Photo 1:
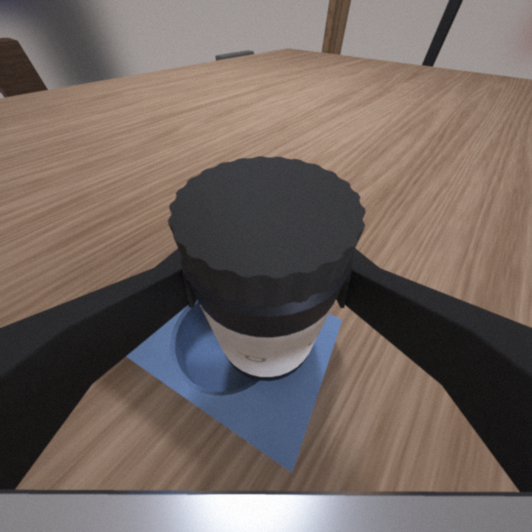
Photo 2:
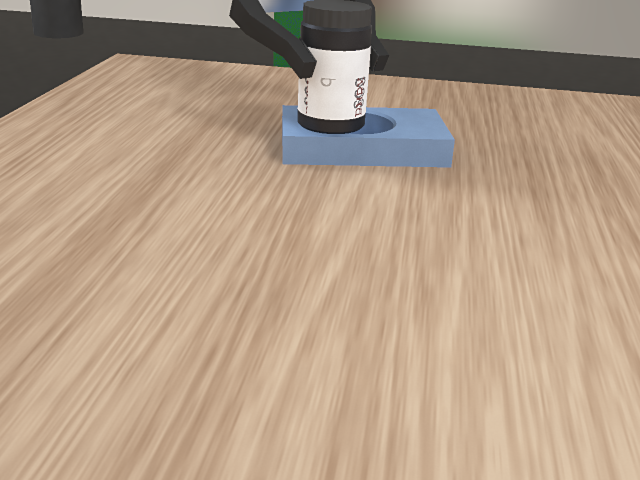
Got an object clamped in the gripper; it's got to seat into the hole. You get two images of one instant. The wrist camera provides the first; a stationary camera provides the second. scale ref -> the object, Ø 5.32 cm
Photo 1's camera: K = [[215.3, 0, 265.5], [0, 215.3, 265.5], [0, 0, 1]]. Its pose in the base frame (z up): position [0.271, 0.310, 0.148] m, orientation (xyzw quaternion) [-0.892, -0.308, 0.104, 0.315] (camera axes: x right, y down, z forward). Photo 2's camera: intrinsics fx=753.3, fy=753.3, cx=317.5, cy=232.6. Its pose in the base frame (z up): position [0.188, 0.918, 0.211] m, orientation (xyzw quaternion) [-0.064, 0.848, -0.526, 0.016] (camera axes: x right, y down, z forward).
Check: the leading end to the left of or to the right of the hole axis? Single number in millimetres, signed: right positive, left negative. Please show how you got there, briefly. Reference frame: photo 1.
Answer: Leading end at (266, 332), hole at (227, 332)
Gap along the axis ≈ 0.4 mm
Pushed straight in, it lands at (266, 332)
Its miss has a component of 39.0 px right
Scale that way ≈ 1.69 px/mm
Offset = 39.0 / 1.69 = 23.1 mm
Final answer: 23.1
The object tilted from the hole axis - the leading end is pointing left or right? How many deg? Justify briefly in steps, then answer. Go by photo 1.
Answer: Leading end at (266, 332)
50 mm back along its center line: (266, 285)
If it were straight, that would be at (267, 285)
The difference has a component of 1.3 px left
At about 2.39 px/mm, that's 1.3 / 2.39 = 0.5 mm
Its back end leans asin(0.5 / 50) = 1° that way, so its leading end points right
Final answer: right, 1°
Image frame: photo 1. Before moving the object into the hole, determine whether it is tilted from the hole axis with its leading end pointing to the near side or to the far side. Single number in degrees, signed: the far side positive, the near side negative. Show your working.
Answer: Leading end at (266, 332)
50 mm back along its center line: (266, 285)
If it were straight, that would be at (267, 285)
The difference has a component of 0.2 px to the near side
At about 2.04 px/mm, that's 0.2 / 2.04 = 0.1 mm
Its back end leans asin(0.1 / 50) = 0° that way
Final answer: 0
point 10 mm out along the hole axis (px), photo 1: (224, 325)
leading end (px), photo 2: (330, 124)
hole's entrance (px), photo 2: (355, 120)
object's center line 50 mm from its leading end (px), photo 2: (334, 60)
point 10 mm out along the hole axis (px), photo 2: (356, 108)
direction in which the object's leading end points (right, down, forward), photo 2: [-0.05, 0.90, 0.44]
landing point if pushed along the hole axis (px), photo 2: (330, 124)
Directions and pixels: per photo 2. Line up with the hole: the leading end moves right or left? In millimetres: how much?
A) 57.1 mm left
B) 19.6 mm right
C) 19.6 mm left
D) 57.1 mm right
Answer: B
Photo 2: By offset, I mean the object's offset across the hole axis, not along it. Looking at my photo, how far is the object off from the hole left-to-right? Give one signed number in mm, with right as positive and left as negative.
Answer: -19.6 mm
